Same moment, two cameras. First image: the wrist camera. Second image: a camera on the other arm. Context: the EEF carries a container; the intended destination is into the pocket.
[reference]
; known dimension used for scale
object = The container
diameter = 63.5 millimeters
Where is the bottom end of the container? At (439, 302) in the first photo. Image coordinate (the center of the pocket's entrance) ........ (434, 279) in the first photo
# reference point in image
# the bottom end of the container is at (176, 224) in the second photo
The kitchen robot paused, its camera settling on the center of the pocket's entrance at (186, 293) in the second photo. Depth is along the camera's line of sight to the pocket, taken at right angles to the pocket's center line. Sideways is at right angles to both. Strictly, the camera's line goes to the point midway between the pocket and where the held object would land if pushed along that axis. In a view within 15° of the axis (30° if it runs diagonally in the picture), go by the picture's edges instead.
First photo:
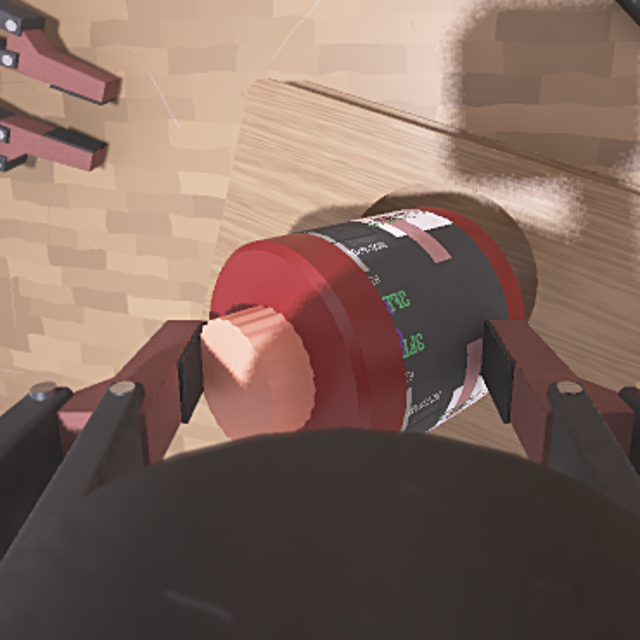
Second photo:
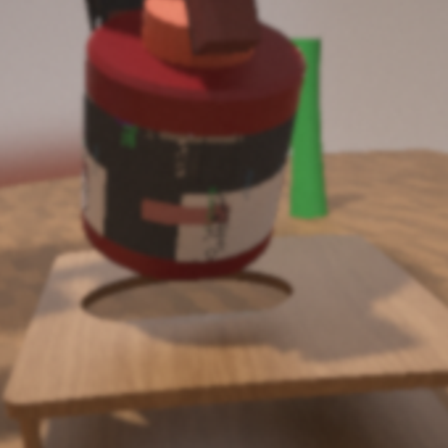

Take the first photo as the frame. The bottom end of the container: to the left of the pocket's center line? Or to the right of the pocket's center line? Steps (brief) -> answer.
Leading end at (439, 302), pocket at (434, 279)
Gap along the axis ≈ 22.7 mm
Pushed straight in, it lands at (449, 281)
Its miss has a component of 14.2 px to the right
Scale that way ≈ 2.8 px/mm
Offset = 14.2 / 2.8 = 5.1 mm
Answer: right
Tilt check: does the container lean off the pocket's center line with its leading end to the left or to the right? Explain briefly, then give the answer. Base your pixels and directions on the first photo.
Leading end at (439, 302)
50 mm back along its center line: (325, 347)
If it were straight, that would be at (404, 370)
The difference has a component of 82.2 px to the left
At about 3.91 px/mm, that's 82.2 / 3.91 = 21.0 mm
Its back end leans asin(21.0 / 50) = 25° that way, so its leading end points to the right
Answer: right
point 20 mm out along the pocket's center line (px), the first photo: (423, 297)
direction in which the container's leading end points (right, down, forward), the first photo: [0.72, -0.17, 0.67]
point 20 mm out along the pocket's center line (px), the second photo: (182, 235)
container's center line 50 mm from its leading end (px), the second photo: (191, 94)
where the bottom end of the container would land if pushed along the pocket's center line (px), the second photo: (181, 289)
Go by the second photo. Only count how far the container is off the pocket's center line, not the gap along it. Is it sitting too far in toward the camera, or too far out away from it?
Too far out away from it
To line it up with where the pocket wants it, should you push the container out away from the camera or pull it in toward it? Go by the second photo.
Pull in
